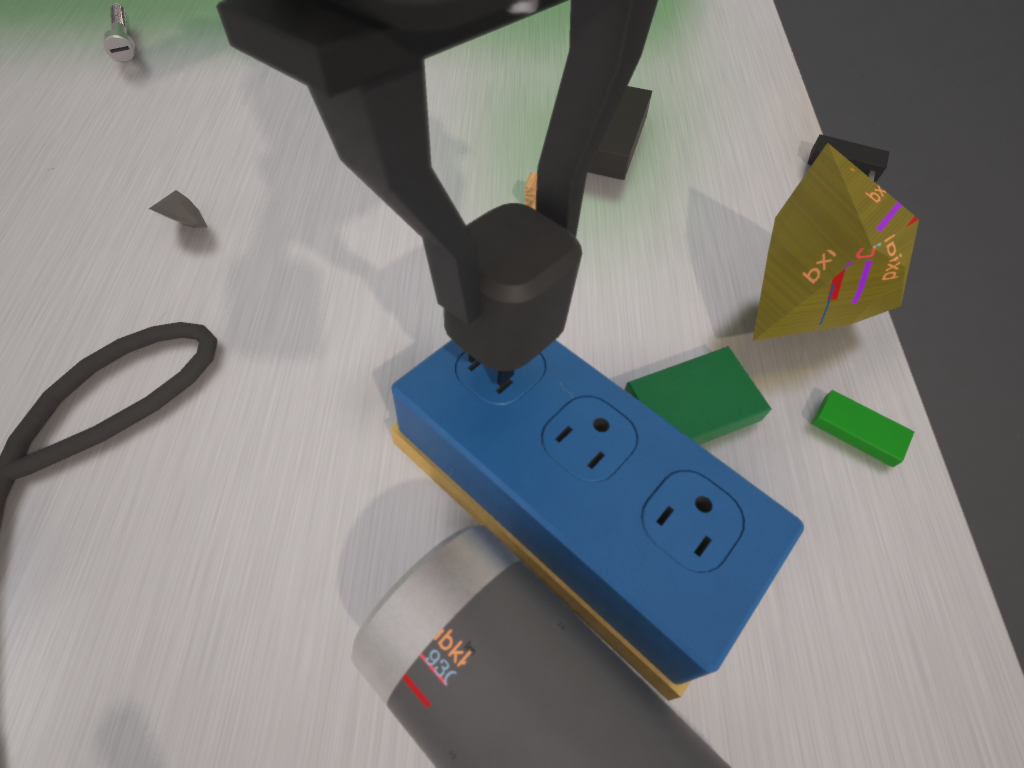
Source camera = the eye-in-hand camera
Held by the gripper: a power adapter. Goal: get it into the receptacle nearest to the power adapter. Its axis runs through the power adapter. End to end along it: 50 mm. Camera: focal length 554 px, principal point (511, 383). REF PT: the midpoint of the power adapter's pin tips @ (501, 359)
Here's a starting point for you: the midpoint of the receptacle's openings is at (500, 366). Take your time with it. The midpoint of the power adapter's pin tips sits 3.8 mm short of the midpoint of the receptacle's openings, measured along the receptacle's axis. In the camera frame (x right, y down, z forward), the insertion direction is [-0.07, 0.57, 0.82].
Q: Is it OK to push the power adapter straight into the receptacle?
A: Yes. It's lined up and straight, so push it straight in.
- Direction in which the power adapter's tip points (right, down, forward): [-0.07, 0.57, 0.82]
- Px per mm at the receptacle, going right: 3.0
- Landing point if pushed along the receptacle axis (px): (501, 366)
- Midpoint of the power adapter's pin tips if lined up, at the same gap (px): (501, 359)
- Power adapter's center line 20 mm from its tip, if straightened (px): (505, 319)
